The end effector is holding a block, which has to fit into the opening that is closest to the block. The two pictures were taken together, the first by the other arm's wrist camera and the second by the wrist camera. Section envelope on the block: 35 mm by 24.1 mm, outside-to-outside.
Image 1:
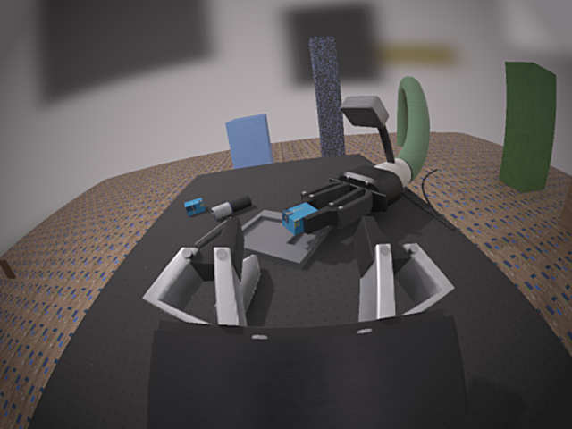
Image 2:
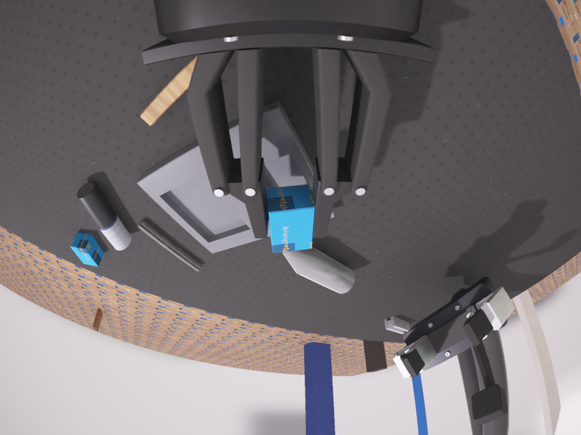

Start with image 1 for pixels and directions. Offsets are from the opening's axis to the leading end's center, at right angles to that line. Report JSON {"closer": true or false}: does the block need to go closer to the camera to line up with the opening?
{"closer": false}
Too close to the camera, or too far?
Too close.
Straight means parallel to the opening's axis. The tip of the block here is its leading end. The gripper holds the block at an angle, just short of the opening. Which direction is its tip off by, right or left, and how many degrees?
Left, 6 degrees
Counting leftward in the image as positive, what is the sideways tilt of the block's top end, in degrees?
-6°
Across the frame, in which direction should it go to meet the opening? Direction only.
right
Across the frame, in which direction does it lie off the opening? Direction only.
left
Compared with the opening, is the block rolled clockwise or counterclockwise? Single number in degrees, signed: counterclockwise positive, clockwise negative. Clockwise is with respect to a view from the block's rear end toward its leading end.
-25
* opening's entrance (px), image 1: [303, 237]
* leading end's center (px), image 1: [300, 225]
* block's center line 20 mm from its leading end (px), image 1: [300, 211]
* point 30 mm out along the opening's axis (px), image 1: [301, 215]
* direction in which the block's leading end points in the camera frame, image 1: [0.01, 0.84, 0.55]
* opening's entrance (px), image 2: [284, 182]
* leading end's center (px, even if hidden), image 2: [287, 208]
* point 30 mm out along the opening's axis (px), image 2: [284, 216]
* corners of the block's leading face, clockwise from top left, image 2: [266, 188], [306, 184], [304, 224], [270, 228]
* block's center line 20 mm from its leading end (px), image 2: [292, 232]
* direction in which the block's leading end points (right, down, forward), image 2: [-0.16, -0.72, 0.68]
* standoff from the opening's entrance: 19.4 mm
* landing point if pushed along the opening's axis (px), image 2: [287, 187]
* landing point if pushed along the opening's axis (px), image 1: [301, 238]
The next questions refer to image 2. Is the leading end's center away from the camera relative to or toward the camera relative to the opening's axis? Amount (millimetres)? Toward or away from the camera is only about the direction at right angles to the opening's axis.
away, 4.0 mm
